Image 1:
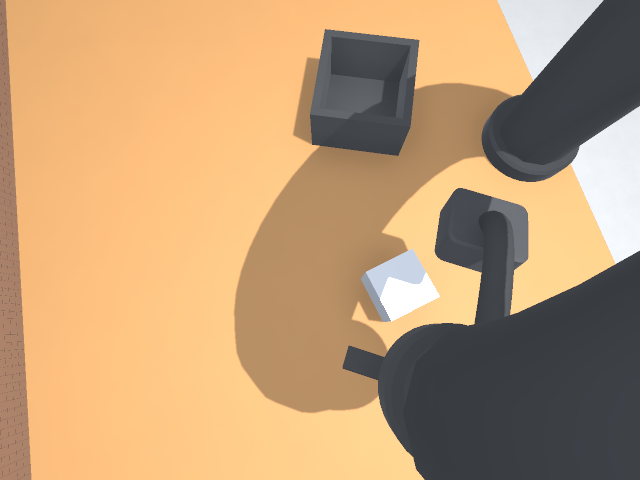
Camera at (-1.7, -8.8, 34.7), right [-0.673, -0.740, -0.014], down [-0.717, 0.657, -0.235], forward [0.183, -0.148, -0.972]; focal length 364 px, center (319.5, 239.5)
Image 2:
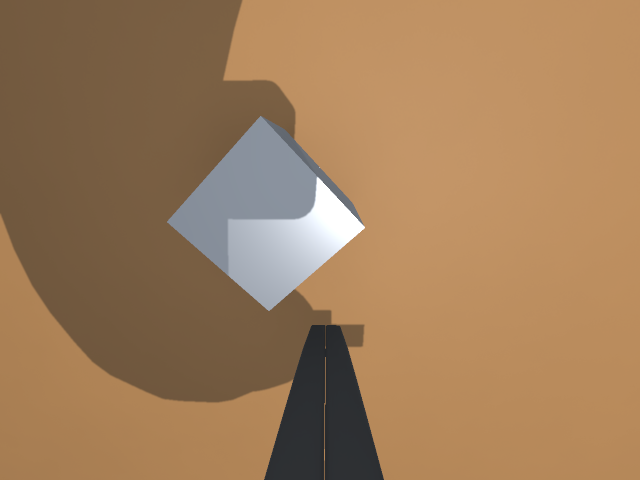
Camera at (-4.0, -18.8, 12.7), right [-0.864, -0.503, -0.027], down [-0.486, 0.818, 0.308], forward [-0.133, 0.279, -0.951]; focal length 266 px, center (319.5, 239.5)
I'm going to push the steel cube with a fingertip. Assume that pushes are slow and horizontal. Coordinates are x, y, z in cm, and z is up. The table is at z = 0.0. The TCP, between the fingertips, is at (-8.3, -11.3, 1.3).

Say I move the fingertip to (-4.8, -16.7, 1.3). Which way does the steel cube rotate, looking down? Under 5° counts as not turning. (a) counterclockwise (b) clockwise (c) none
a
